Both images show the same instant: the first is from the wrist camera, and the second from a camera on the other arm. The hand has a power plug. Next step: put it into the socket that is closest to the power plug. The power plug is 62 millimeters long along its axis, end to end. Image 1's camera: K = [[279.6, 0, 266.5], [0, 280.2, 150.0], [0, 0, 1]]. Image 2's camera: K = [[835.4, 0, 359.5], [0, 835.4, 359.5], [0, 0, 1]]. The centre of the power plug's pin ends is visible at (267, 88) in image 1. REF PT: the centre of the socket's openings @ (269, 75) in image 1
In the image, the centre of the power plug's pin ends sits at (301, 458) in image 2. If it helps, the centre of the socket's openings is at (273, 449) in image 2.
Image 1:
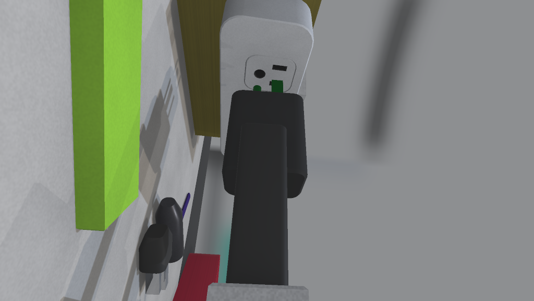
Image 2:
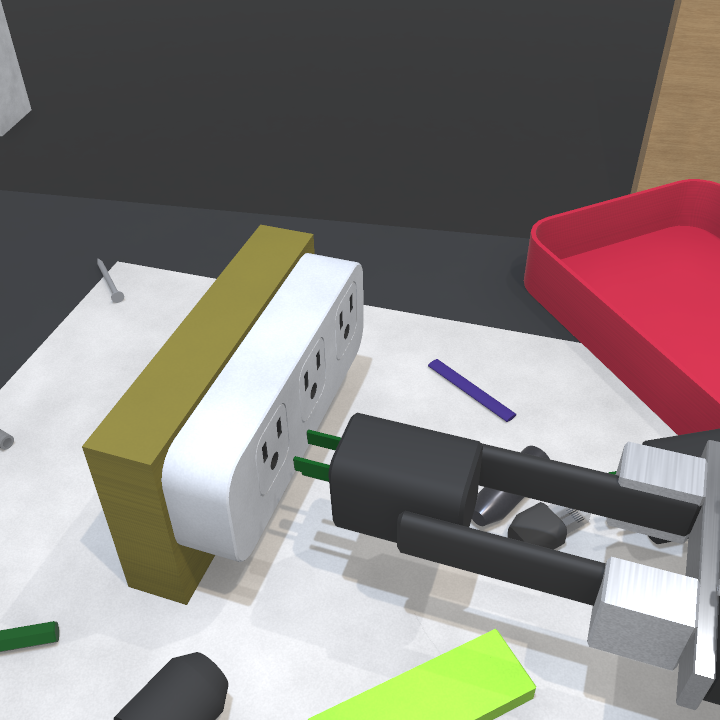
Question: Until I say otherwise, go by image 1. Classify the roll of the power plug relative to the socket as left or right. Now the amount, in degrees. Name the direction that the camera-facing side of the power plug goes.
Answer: Left, 4°
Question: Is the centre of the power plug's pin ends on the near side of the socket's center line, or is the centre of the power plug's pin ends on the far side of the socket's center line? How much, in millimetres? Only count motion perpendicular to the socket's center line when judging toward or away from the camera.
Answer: 0.0 mm
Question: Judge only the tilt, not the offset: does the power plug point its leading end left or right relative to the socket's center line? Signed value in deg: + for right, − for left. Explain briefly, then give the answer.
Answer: Leading end at (267, 88)
20 mm back along its center line: (266, 114)
If it were straight, that would be at (266, 114)
The difference has a component of 0.0 px left
At about 1.85 px/mm, that's 0.0 / 1.85 = 0.0 mm
Its back end leans asin(0.0 / 20) = 0° that way
Answer: 0
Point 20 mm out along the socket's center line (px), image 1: (268, 99)
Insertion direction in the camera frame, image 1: [0.03, -0.84, 0.55]
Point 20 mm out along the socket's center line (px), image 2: (325, 462)
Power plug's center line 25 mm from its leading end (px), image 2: (367, 475)
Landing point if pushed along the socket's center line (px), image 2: (273, 451)
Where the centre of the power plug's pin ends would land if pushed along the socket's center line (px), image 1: (267, 75)
